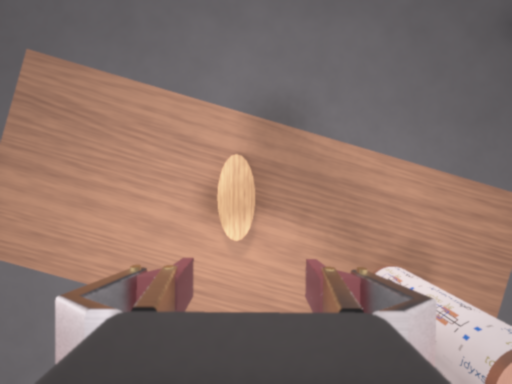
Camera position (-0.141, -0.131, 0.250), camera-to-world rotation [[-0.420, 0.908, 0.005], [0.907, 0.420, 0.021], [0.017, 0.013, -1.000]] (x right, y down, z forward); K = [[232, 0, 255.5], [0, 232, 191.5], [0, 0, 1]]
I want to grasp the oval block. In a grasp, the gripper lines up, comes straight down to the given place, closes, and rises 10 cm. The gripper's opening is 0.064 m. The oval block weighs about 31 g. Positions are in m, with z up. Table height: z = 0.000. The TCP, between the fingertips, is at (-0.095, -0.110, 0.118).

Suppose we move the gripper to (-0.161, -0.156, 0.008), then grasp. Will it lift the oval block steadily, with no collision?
Yes.
